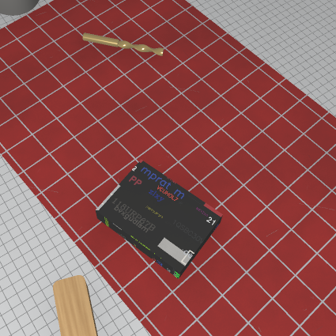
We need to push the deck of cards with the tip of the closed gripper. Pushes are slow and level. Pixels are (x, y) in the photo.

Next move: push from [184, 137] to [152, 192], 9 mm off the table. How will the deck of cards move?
It slides, and turns counterclockwise by about 20° (seen from above).

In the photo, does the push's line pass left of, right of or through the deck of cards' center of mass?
Left of it

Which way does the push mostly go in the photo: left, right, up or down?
down
